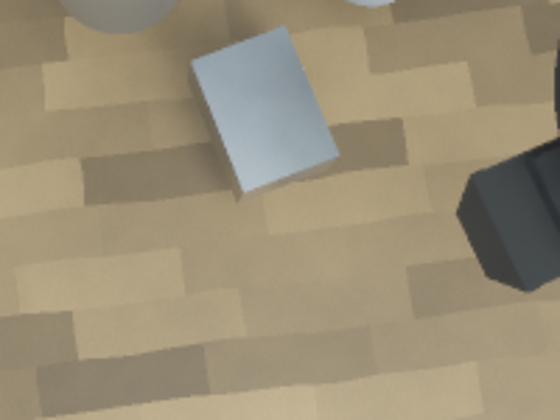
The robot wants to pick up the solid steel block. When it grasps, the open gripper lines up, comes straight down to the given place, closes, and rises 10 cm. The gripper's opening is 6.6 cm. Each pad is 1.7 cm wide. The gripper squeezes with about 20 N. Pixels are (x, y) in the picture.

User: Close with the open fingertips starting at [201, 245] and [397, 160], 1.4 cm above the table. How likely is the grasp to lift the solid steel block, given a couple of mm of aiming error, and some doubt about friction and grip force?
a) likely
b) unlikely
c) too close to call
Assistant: c
